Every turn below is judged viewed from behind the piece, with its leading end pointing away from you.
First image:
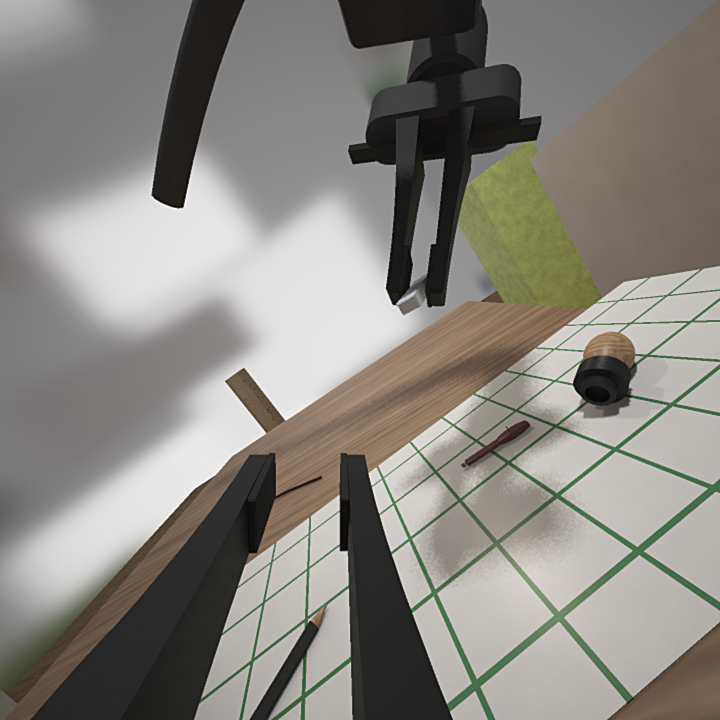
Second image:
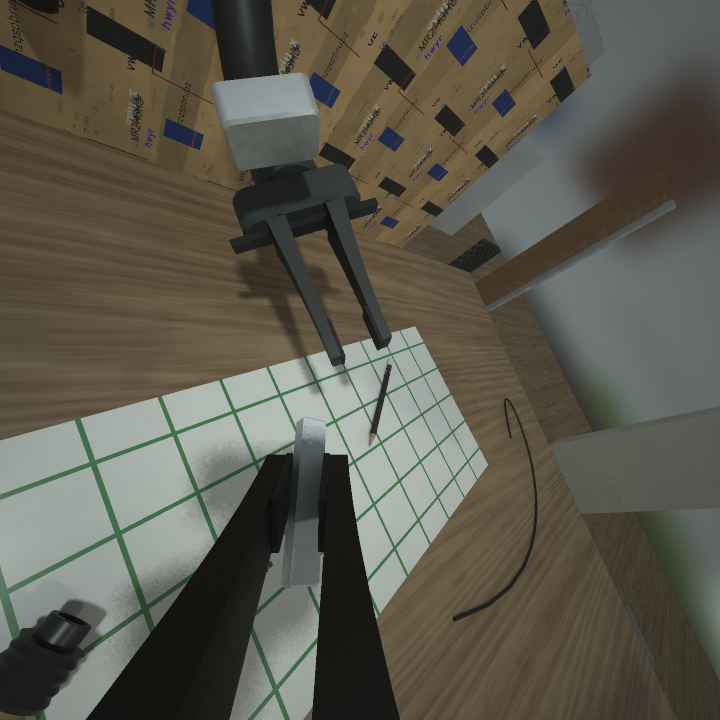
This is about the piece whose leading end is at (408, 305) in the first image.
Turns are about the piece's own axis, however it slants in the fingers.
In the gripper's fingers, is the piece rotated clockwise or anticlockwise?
Clockwise
